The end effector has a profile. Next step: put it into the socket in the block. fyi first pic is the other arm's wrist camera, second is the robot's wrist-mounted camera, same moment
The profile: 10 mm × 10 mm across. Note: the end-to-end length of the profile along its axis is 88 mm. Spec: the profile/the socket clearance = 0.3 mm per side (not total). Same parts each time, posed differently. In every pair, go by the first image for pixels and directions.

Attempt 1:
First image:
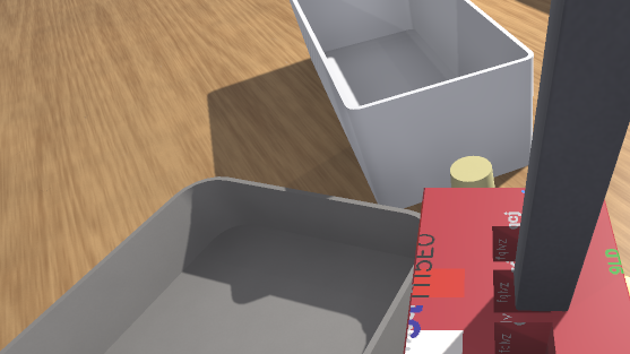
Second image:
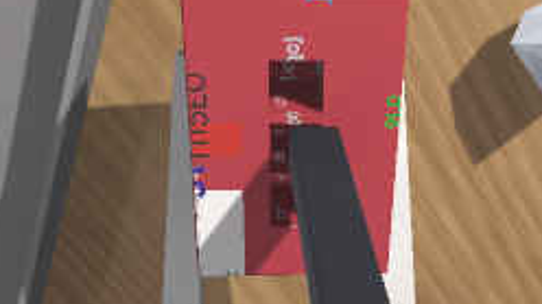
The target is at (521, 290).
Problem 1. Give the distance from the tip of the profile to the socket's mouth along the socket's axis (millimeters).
0.4 mm

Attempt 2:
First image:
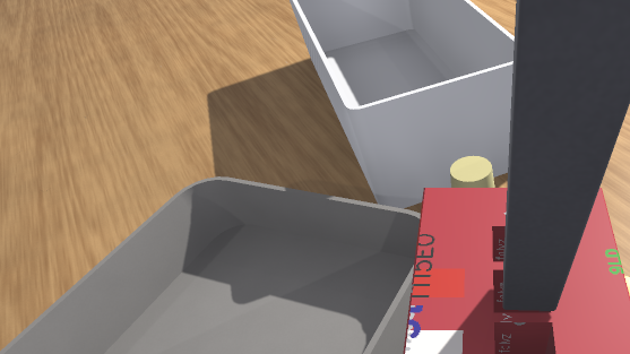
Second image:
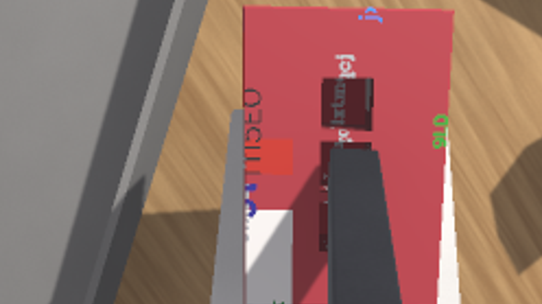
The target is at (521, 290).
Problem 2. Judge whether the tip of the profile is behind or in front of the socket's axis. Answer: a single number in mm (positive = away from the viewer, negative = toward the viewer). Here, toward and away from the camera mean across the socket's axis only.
-0.4
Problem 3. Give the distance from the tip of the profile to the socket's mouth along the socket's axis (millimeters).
2.2 mm

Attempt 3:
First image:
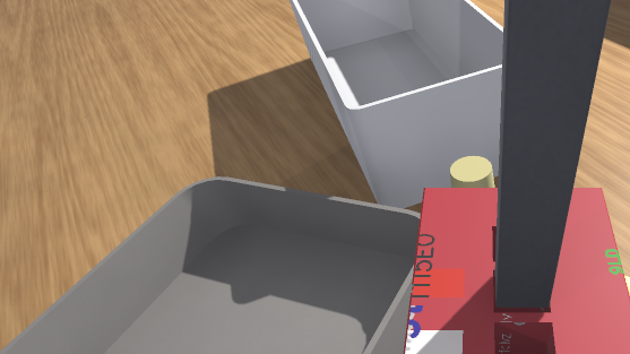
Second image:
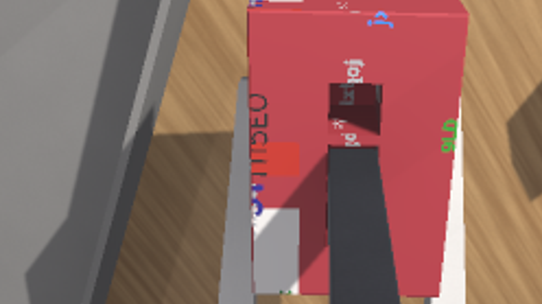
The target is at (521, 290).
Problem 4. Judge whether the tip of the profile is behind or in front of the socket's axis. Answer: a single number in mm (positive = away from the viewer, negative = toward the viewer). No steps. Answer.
0.0
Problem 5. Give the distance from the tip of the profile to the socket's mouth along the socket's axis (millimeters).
1.1 mm

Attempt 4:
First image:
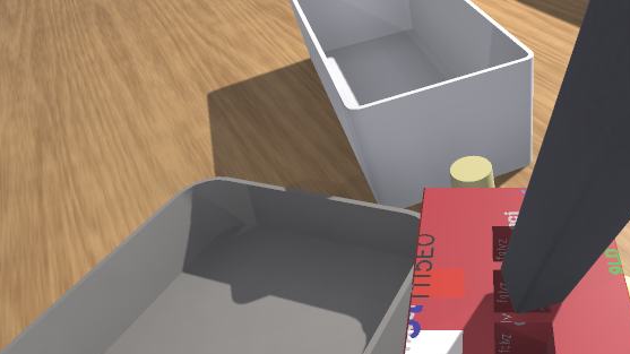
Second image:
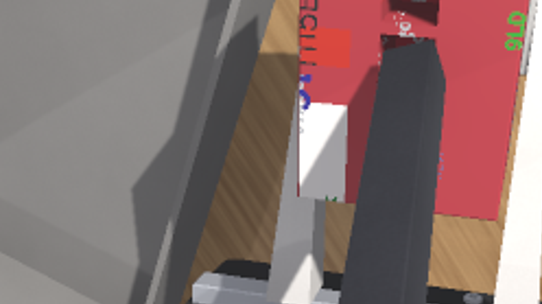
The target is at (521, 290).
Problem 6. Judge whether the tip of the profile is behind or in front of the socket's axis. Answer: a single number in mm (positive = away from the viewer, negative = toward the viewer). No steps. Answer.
+0.4
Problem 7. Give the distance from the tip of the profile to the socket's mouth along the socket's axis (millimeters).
1.9 mm

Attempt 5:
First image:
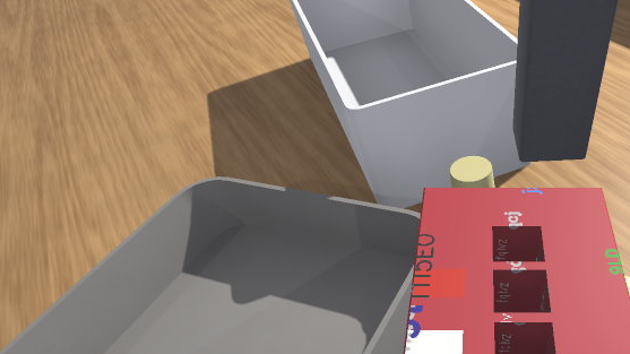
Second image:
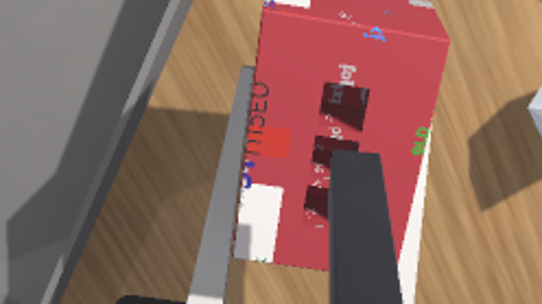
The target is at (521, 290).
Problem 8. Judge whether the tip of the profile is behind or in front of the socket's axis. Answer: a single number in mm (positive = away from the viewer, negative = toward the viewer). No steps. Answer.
+8.0
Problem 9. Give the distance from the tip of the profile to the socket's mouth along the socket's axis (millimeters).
27.2 mm
